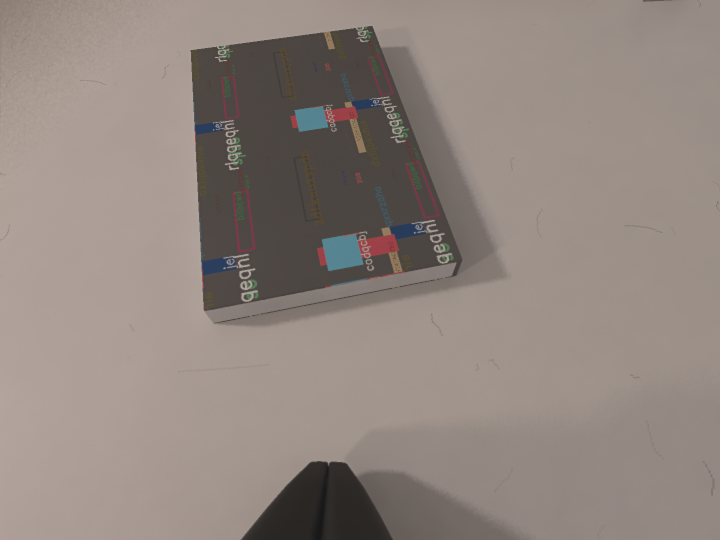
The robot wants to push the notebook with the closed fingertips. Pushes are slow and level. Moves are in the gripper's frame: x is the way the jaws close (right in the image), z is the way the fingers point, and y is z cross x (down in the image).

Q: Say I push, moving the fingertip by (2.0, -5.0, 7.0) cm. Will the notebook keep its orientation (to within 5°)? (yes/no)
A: no

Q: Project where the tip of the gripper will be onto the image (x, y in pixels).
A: (393, 230)

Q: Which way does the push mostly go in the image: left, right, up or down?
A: up

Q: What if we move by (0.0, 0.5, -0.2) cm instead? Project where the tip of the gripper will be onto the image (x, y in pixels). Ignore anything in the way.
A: (328, 485)
